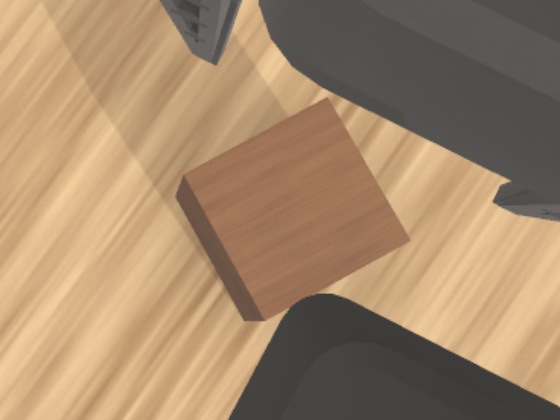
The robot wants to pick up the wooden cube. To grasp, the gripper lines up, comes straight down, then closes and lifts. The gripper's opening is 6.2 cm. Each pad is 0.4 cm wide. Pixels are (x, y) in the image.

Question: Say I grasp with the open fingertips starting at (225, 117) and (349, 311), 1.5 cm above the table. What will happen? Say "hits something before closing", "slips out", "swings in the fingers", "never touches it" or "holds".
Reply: holds
